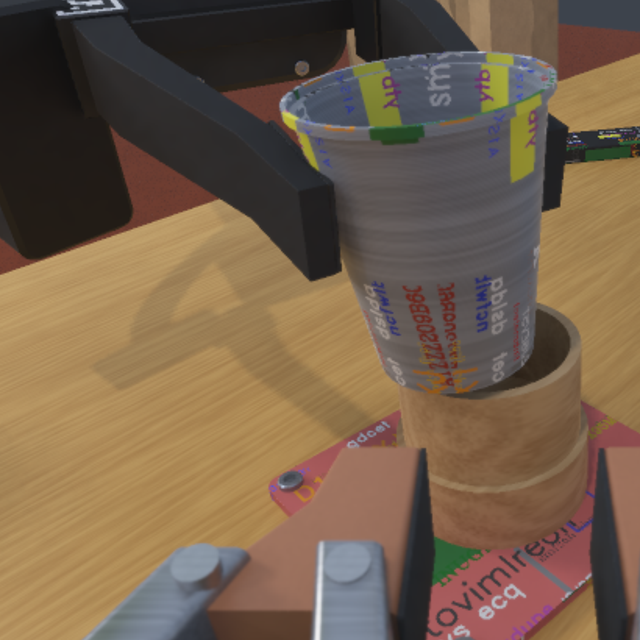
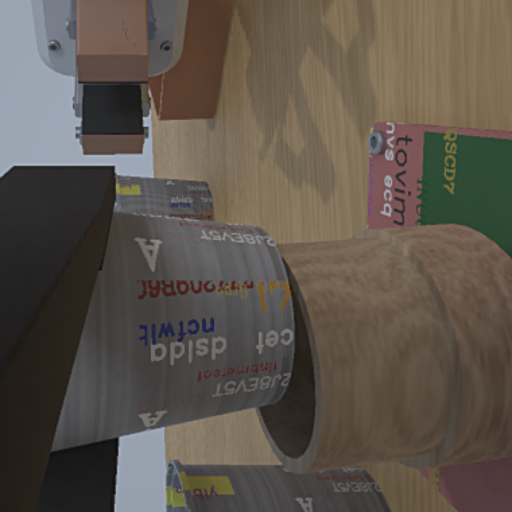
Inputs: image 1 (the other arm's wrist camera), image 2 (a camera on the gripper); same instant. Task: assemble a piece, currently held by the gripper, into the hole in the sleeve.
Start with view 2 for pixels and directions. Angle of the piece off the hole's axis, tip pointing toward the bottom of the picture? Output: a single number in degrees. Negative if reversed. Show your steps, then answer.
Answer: Tip at (257, 311)
30 mm back along its center line: (114, 318)
If it were straight, that would be at (114, 324)
The difference has a component of 5.3 px toward the top of the picture
At about 5.17 px/mm, that's 5.3 / 5.17 = 1.0 mm
Its rear end leans asin(1.0 / 30) = 2° that way, so its tip points toward the bottom of the picture
Answer: 2
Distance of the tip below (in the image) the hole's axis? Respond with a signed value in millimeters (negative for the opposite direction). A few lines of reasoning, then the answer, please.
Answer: Tip at (257, 311), hole at (273, 352)
Gap along the axis ≈ 3.4 mm
Pushed straight in, it lands at (273, 310)
Its miss has a component of 42.2 px toward the top of the picture
Scale that way ≈ 4.97 px/mm
Offset = 42.2 / 4.97 = 8.5 mm
Answer: -8.5
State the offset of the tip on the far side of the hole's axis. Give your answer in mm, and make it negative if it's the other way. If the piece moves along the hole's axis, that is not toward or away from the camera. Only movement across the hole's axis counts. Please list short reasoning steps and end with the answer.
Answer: View 2: tip at (257, 311), hole at (273, 352)
View 1: tip at (457, 346), hole at (487, 342)
Let g be the gap along the axis, d the offset away from view 2's camera, and s the offset downward in view 2
s ≈ -8.5 mm
In view 2 it looks 1.9 mm out along the axis: 0.94 g + 0.33 d + 0.01 s = 1.9
In view 1 it looks -7.1 mm across the axis (right is positive): 0.91 d + 0.42 s = -7.1
Solving: g = 3.5 mm, d = -3.9 mm
Answer: -3.9
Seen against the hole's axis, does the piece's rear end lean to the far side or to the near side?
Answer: Near side
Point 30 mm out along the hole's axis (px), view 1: (480, 228)
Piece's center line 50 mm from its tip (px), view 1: (426, 137)
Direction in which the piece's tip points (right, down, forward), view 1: [0.08, 0.85, 0.51]
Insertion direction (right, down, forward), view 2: [0.99, -0.04, 0.15]
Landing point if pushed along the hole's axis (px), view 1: (458, 358)
